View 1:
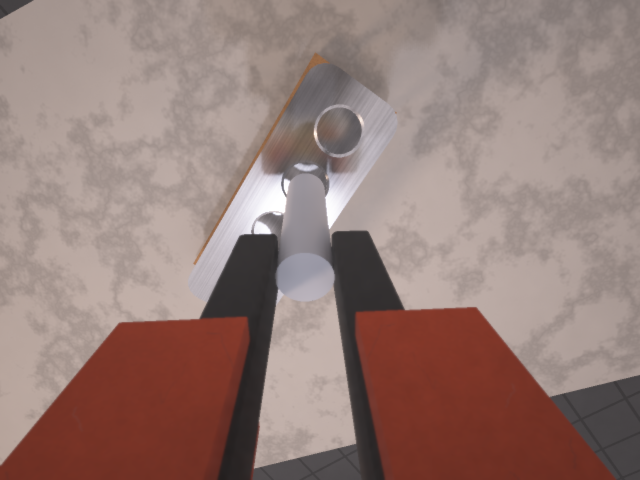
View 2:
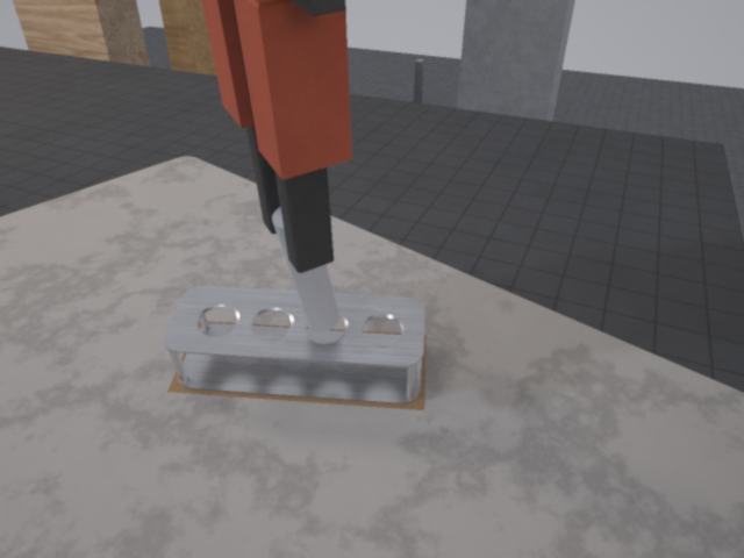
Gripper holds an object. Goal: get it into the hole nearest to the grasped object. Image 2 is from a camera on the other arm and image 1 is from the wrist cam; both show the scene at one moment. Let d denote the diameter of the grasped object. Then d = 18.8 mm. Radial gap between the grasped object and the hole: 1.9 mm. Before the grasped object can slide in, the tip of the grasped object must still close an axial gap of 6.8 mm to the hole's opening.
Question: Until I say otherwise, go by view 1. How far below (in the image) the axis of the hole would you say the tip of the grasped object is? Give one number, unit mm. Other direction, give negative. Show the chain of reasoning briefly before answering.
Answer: Tip at (306, 190), hole at (305, 184)
Gap along the axis ≈ 6.8 mm
Pushed straight in, it lands at (306, 187)
Its miss has a component of 2.8 px down in the image
Scale that way ≈ 1.88 px/mm
Offset = 2.8 / 1.88 = 1.5 mm
Final answer: 1.5
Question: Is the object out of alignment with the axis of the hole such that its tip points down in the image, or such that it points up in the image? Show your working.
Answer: Tip at (306, 190)
50 mm back along its center line: (305, 238)
If it were straight, that would be at (306, 223)
The difference has a component of 15.4 px down in the image
At about 2.47 px/mm, that's 15.4 / 2.47 = 6.2 mm
Its tail end leans asin(6.2 / 50) = 7° that way, so its tip points up in the image
Final answer: Up
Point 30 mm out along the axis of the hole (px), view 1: (305, 200)
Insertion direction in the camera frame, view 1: [-0.05, -0.37, 0.93]
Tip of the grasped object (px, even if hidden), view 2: (323, 320)
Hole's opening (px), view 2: (326, 326)
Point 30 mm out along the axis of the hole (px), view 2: (322, 289)
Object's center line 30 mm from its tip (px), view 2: (312, 283)
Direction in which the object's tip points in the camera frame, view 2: [0.12, 0.69, 0.72]
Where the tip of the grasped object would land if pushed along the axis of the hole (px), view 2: (324, 328)
